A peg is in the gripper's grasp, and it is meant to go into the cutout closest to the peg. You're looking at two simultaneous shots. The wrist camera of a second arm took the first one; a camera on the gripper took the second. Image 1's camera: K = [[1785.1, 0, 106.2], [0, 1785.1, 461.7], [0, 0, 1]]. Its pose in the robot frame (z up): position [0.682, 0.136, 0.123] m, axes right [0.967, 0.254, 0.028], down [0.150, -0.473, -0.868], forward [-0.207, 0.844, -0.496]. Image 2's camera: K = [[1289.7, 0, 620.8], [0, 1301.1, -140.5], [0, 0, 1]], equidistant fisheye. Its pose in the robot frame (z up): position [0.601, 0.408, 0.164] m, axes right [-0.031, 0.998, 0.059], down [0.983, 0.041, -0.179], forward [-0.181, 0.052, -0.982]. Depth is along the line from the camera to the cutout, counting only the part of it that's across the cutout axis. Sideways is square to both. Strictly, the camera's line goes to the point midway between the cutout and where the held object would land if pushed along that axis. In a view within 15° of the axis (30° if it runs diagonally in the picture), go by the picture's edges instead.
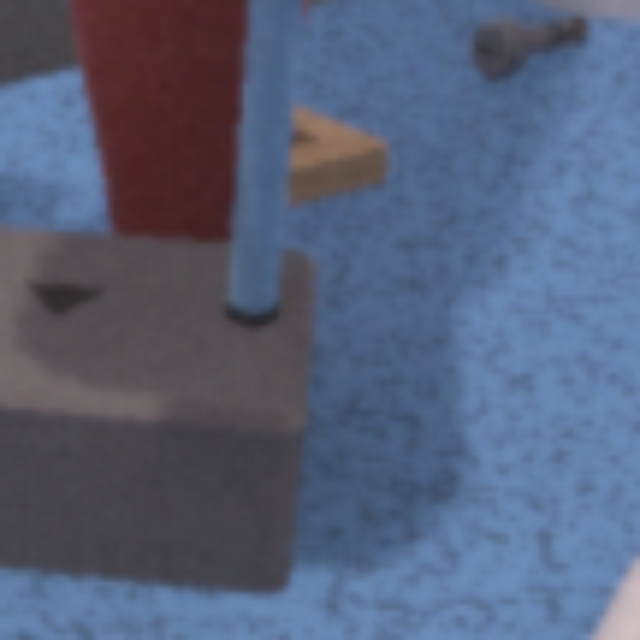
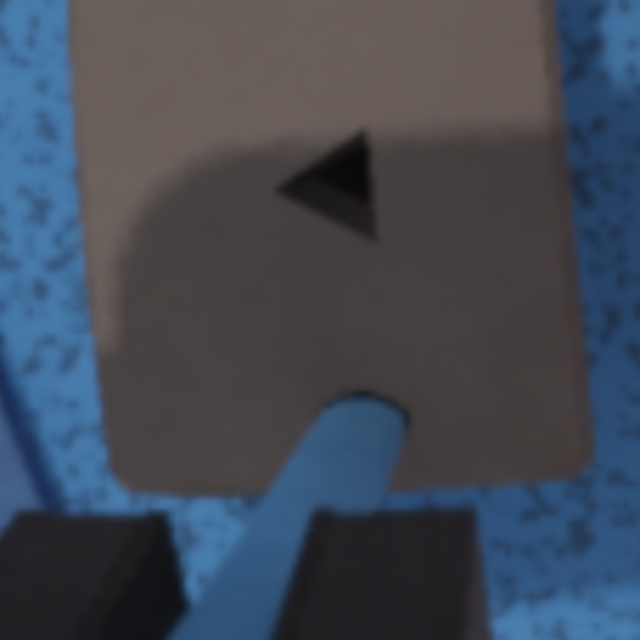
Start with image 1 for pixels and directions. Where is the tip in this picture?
(253, 298)

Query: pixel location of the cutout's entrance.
(252, 311)

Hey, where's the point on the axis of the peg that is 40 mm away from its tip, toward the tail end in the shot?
(273, 43)

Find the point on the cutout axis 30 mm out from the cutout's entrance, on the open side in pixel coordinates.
(266, 126)

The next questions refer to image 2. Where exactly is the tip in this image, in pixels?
(360, 428)

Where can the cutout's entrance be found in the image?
(363, 424)

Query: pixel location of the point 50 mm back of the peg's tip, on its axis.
(285, 573)

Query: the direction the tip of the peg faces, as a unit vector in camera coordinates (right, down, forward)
[-0.07, 0.18, 0.98]

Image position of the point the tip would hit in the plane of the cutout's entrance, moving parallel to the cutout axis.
(363, 424)

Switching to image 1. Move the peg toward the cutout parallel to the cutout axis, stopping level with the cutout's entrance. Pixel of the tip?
(252, 311)

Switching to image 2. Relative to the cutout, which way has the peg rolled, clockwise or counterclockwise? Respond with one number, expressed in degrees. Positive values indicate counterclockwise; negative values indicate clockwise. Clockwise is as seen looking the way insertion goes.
0.0

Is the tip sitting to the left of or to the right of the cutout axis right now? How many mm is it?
0.0 mm

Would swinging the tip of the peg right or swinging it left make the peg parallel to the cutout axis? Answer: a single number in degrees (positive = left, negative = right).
-0.4
